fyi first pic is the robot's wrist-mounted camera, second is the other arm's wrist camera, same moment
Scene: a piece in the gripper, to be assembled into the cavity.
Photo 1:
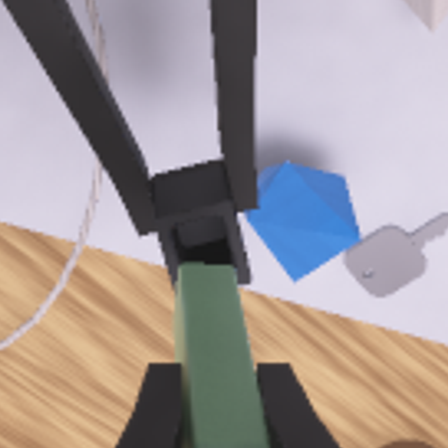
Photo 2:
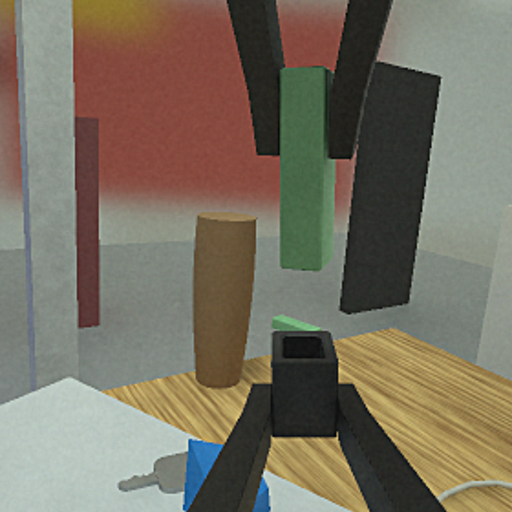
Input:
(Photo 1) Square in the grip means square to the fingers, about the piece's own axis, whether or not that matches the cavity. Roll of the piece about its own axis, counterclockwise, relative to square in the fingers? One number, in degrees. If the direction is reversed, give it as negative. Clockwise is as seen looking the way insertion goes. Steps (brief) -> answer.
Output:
Across its tip, its midline runs from (177, 295) to (229, 297)
Square in the fingers, that would run from (177, 297) to (229, 296)
So it's rolled about 5° clockwise
Answer: -5

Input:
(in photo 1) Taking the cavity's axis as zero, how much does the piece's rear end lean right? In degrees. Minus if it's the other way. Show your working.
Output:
Tip at (203, 296)
30 mm back along its center line: (216, 394)
If it were straight, that would be at (216, 394)
The difference has a component of 0.0 px left
At about 5.78 px/mm, that's 0.0 / 5.78 = 0.0 mm
Its rear end leans asin(0.0 / 30) = 0° that way
Answer: 0

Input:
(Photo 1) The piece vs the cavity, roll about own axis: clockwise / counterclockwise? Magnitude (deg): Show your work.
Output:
Across its tip, its midline runs from (177, 295) to (229, 297)
Matched to the cavity, that would run from (178, 302) to (228, 290)
So it's rolled about 19° clockwise
Answer: Clockwise, 19°

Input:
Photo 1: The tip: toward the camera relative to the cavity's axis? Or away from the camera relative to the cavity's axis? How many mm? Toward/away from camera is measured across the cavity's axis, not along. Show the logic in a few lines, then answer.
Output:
Photo 1: tip at (203, 296), cavity at (203, 252)
Photo 2: tip at (307, 263), cavity at (302, 345)
Let g be the gap along the axis, d the offset away from photo 1's camera, and s the offset to the right in photo 1
s ≈ -1.4 mm
In photo 1 it looks 8.9 mm out along the axis: 0.52 g + 0.85 d + 0.01 s = 8.9
In photo 2 it looks 22.6 mm out along the axis: 0.92 g + 0.4 d + 0.02 s = 22.6
Solving: g = 27.3 mm, d = -6.2 mm
Answer: Toward, 6.2 mm

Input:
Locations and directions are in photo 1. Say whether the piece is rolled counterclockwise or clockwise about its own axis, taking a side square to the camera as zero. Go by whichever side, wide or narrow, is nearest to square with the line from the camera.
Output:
Clockwise
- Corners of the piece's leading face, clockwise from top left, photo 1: (180, 263), (233, 266), (225, 328), (174, 326)
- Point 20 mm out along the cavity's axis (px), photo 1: (210, 300)
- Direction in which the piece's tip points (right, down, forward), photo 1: [-0.04, -0.40, 0.92]
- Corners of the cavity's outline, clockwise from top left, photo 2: (282, 334), (321, 334), (326, 357), (282, 357)
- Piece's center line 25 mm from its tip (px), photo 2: (308, 172)
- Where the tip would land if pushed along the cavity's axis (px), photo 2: (306, 354)
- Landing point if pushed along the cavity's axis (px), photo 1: (194, 230)
